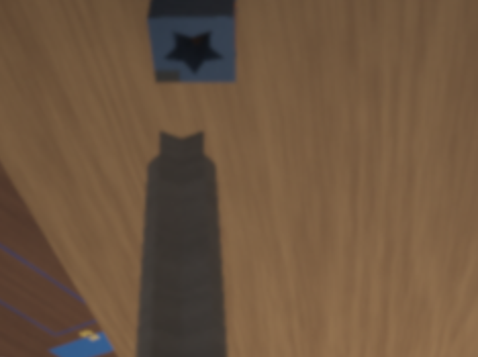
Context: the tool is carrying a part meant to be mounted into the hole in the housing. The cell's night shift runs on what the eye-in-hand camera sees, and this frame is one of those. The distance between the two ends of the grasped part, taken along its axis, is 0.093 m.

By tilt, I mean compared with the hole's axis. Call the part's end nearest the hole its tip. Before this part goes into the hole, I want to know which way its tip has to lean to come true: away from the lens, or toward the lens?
Toward the lens
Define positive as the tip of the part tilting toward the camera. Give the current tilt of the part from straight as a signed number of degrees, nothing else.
-15
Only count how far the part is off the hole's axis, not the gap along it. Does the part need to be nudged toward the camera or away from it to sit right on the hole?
Toward it
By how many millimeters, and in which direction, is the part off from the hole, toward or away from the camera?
1.3 mm away from the camera
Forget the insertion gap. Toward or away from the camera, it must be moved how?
Toward the camera
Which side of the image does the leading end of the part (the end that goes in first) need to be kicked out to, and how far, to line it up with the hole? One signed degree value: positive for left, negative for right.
-3°
